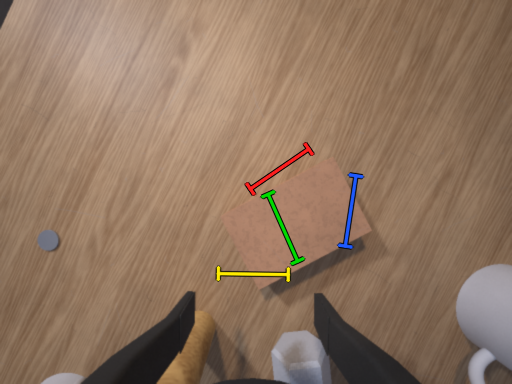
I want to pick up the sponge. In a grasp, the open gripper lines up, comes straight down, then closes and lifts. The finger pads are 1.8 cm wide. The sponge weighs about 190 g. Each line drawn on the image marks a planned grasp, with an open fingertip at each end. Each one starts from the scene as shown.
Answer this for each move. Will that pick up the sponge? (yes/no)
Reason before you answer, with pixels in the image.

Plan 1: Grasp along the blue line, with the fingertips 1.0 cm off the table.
Open fingertips: (345, 246) and (355, 175)
Way in: clear.
The fingers overlap it by 2.1 cm from their tips.
They meet a corner or a slope.
That's too steep for friction to hold.
Answer: no

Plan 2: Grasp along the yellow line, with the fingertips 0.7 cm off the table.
Open fingertips: (218, 273) and (288, 274)
Way in: clear.
The fingers overlap it by 2.3 cm from their tips.
They meet a corner or a slope.
That's too steep for friction to hold.
Answer: no
